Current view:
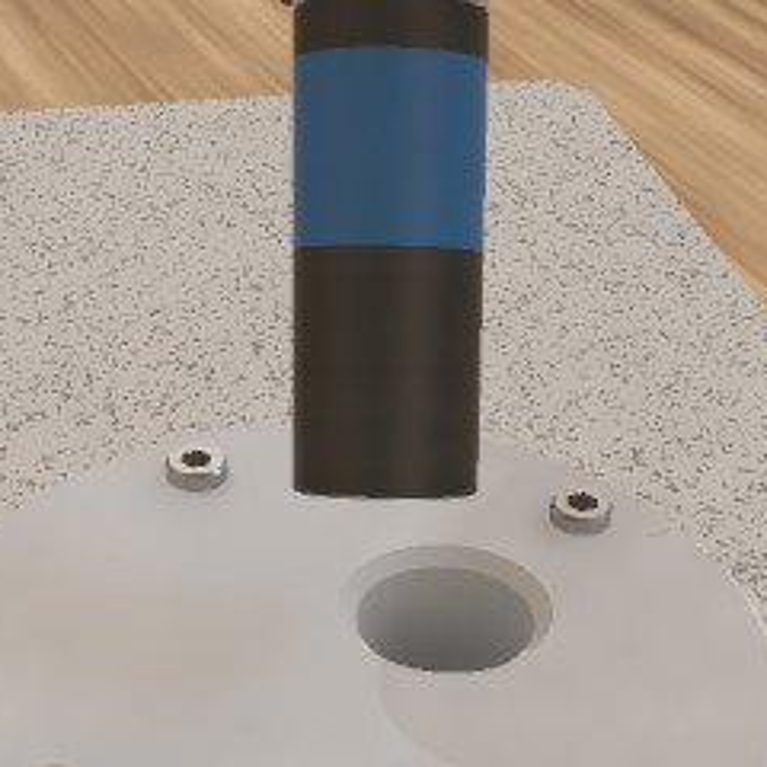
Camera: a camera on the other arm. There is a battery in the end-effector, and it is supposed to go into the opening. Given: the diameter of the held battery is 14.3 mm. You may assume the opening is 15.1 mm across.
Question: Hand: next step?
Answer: Swing the battery's back end 29° closer to the camera, pivoting on its lower end. Shift the battery 5.3 mm right and 3.8 mm farther from the camera. Then guide it straight in.
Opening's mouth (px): (446, 605)
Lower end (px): (384, 494)
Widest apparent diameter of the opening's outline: 181 px
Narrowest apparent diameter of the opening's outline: 108 px
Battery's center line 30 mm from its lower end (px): (390, 81)
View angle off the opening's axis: 53°
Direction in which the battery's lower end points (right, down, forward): [-0.02, 0.98, 0.21]
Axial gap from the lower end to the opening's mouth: 13.2 mm
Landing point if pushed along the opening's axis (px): (380, 630)
